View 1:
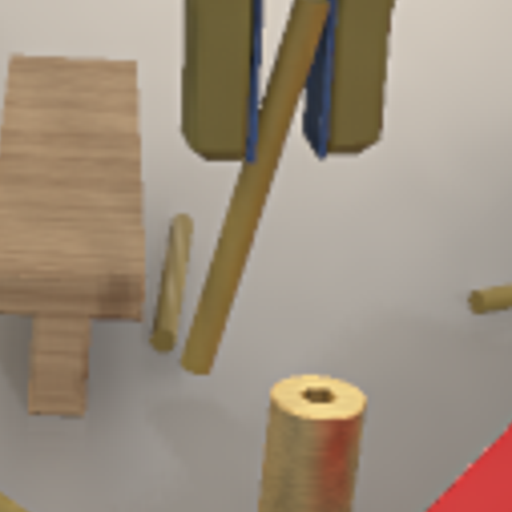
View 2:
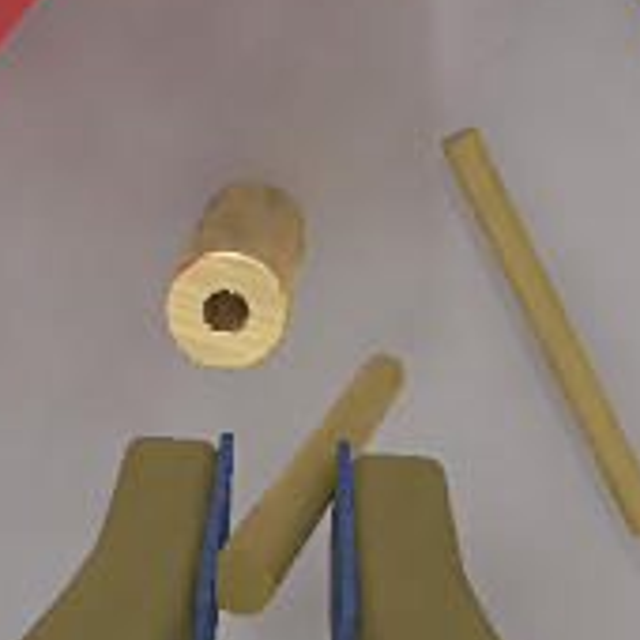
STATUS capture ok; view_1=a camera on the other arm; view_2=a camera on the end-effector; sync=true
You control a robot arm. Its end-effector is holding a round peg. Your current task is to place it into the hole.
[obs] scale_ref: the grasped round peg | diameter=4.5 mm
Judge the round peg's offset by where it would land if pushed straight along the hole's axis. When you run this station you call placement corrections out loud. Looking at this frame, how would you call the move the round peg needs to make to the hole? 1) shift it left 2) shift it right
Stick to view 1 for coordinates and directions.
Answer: 2
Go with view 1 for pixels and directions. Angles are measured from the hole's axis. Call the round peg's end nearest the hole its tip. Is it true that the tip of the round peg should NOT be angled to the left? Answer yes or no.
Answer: yes
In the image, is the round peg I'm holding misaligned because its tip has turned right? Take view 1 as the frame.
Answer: No
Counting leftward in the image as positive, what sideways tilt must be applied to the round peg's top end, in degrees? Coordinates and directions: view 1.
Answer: 11.1°
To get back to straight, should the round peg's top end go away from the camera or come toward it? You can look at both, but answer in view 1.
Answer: Away
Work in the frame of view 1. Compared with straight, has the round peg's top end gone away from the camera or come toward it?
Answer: Toward
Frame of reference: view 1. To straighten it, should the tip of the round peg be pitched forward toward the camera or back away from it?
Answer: The tip should be pitched forward toward the camera.
